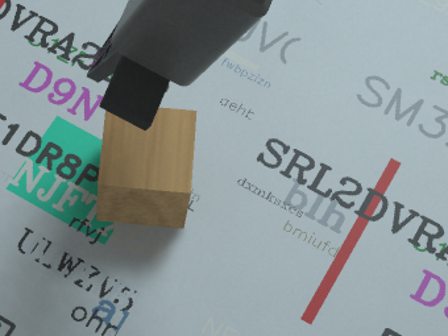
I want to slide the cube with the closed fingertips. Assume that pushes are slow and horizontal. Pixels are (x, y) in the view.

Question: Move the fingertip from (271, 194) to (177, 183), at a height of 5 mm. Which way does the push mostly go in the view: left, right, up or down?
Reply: left

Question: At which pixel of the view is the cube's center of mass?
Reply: (145, 166)

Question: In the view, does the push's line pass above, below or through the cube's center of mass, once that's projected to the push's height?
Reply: Through it

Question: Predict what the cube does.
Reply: It slides along with almost no turn.
